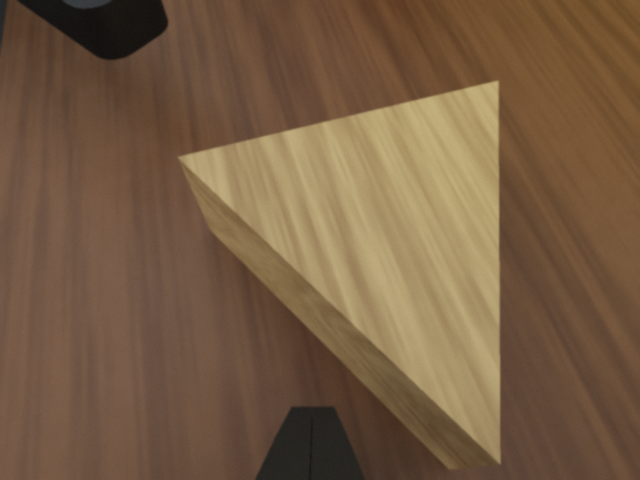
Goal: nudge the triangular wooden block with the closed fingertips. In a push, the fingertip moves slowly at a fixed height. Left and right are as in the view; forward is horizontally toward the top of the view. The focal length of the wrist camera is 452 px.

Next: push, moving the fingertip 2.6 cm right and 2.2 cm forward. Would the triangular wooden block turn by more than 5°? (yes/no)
yes
